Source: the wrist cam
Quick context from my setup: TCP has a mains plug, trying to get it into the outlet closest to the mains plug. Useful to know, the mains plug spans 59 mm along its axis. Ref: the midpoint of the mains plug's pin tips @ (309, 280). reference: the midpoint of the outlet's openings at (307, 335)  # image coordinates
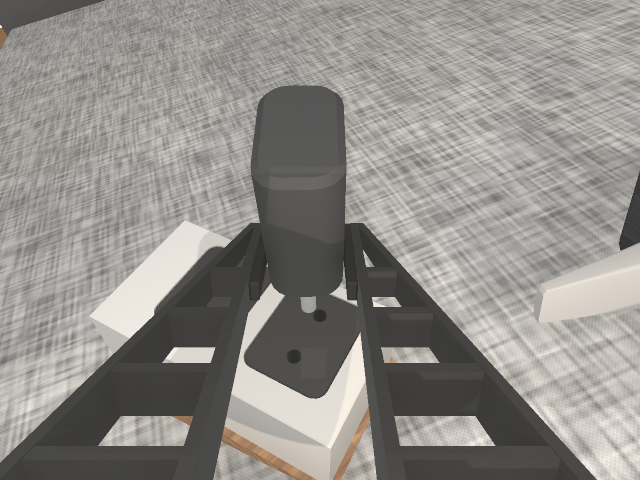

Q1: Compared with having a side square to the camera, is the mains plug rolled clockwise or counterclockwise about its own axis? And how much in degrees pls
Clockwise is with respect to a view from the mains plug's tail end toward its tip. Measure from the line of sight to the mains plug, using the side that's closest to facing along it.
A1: Clockwise, 4 deg

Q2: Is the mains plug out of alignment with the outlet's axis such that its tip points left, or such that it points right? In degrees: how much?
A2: Right, 1 deg

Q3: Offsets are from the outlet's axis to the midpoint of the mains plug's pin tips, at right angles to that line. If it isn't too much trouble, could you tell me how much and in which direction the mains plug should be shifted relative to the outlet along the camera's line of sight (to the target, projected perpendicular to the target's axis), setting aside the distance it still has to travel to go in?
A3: 1 mm away from the camera

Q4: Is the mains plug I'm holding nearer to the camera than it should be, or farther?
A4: It's nearer than it should be.

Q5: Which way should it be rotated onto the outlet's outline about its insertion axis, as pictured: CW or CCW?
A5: CW

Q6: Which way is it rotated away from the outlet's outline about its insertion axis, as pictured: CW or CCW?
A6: CCW

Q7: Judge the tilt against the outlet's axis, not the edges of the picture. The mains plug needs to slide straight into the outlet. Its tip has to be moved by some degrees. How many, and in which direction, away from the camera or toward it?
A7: 4 degrees, toward the camera.

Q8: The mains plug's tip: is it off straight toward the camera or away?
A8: Away, by 4°.

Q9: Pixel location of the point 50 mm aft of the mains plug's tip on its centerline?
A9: (301, 160)

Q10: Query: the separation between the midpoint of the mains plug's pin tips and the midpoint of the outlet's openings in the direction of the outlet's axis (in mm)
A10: 34 mm

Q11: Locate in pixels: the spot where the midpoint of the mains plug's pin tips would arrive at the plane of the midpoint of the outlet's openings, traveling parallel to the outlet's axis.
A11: (310, 337)

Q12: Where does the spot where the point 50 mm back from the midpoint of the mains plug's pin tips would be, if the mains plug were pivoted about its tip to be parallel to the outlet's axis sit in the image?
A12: (305, 150)
